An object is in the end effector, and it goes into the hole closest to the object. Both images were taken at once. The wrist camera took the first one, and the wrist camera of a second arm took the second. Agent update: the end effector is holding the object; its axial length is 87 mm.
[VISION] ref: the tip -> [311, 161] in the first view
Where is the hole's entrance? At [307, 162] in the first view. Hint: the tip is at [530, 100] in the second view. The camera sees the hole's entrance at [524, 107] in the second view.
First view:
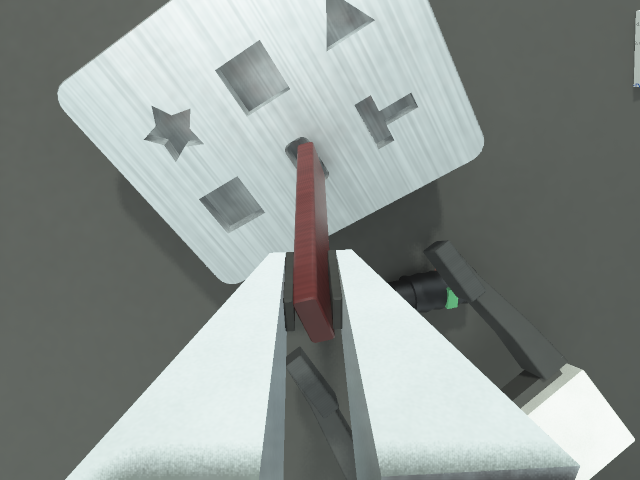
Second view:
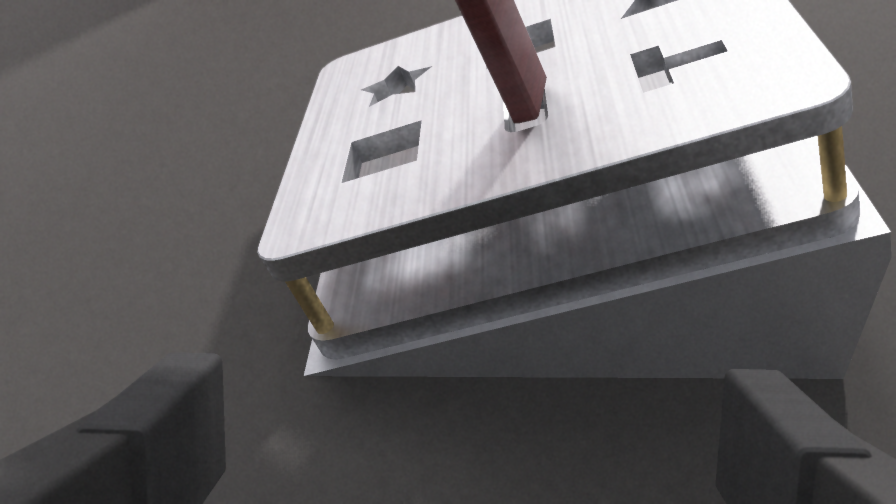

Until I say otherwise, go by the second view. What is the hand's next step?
Swing the object's back end 4.8° to the right and 5.5° further from the camera, pivoting on its tip. Roll it 13.3° anticlockwise, as seen from its back end. Move the object 1.9 mm to the left. Then push it straight in.

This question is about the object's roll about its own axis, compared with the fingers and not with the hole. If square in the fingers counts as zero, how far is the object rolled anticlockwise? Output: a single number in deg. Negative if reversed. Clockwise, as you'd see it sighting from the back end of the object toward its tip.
16.4
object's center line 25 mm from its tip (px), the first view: [311, 193]
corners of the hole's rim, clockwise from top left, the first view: [284, 148], [304, 136], [328, 175], [310, 186]
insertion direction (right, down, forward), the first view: [-0.04, -0.52, 0.85]
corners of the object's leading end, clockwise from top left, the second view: [524, 83], [546, 77], [537, 119], [515, 124]
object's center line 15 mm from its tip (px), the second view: [509, 52]
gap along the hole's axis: 1.3 mm
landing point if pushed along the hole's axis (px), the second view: [532, 104]
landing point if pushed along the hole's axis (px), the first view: [311, 160]

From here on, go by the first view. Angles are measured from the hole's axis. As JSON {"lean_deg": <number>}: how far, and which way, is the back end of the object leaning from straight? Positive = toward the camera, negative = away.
{"lean_deg": -7.2}
